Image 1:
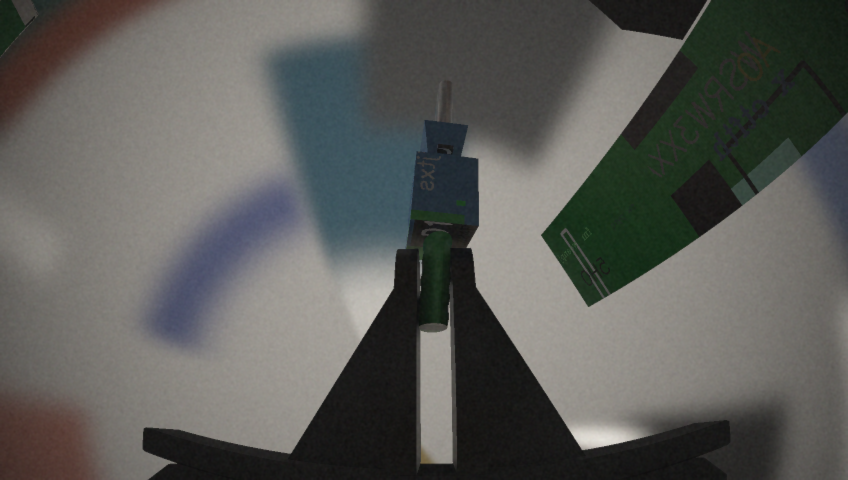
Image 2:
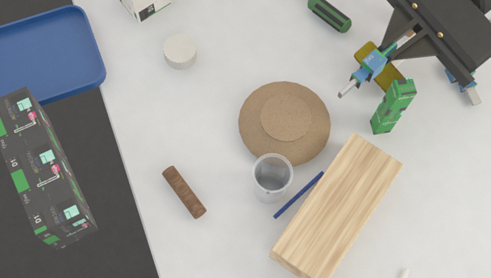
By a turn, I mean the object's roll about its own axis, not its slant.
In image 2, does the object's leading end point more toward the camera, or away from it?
toward
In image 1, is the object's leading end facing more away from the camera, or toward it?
away
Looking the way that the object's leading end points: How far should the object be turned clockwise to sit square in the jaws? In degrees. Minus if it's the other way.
-7
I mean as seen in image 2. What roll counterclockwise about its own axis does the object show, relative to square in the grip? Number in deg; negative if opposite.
7
